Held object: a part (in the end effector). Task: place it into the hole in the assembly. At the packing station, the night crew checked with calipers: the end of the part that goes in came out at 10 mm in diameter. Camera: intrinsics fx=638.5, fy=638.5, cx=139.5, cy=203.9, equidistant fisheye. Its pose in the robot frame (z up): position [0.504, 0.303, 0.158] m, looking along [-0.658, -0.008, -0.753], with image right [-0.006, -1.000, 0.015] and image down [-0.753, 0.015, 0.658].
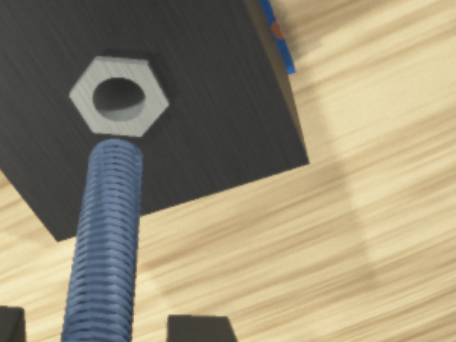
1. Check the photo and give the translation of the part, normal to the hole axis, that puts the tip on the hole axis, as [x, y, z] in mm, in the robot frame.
[-0.5, 1.2, -0.1]

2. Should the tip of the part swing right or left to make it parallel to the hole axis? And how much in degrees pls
0°

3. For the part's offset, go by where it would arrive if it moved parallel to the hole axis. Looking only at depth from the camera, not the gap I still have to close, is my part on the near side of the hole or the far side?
It's on the near side.

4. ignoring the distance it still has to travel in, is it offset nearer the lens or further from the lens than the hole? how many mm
nearer the lens, 0.7 mm

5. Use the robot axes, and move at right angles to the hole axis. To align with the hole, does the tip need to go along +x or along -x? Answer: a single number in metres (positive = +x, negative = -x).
-0.0005

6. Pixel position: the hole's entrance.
[119, 100]

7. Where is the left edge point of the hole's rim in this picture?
[92, 96]

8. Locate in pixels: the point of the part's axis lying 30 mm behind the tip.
[101, 289]

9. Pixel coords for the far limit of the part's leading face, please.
[113, 179]

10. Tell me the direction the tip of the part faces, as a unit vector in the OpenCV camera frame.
[0.05, -0.68, 0.73]

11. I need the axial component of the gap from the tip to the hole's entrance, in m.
0.0200 m

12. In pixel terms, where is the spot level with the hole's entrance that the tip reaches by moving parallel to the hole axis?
[124, 98]

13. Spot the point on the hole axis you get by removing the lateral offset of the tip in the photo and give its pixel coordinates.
[110, 161]

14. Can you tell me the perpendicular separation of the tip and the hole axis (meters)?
0.0013 m
